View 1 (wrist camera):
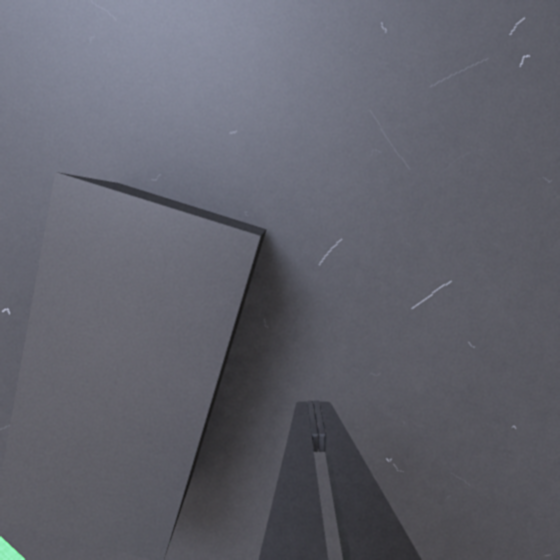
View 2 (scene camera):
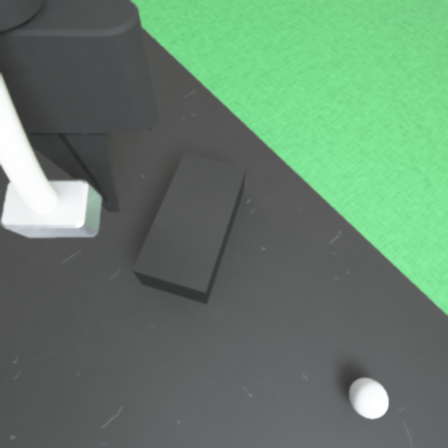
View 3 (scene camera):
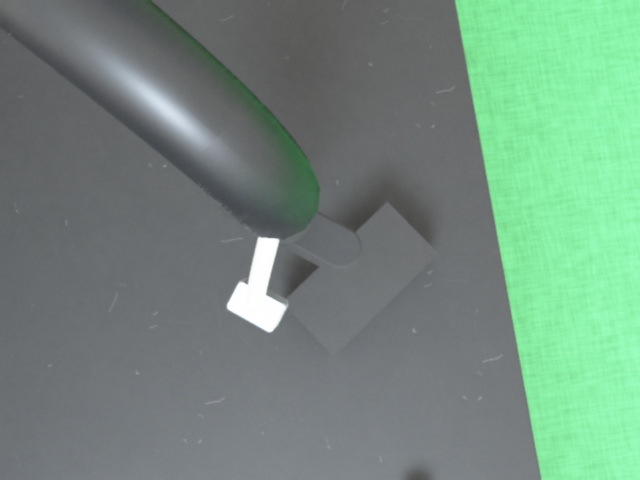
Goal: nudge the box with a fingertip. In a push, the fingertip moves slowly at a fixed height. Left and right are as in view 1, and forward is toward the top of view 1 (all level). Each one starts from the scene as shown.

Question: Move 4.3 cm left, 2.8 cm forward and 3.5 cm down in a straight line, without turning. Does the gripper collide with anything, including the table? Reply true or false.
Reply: true

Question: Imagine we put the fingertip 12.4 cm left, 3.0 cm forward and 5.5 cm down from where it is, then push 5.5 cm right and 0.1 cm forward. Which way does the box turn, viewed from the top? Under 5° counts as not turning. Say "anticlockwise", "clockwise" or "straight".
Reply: clockwise

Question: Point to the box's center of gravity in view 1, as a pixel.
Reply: (139, 363)

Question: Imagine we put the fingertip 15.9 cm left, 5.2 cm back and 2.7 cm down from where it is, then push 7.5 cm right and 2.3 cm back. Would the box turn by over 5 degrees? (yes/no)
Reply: yes

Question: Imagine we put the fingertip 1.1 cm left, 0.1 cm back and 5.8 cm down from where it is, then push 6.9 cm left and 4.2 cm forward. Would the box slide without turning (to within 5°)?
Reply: No

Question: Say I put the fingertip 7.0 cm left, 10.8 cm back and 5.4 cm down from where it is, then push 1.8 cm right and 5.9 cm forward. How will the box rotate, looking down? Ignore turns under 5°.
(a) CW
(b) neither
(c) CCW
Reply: c
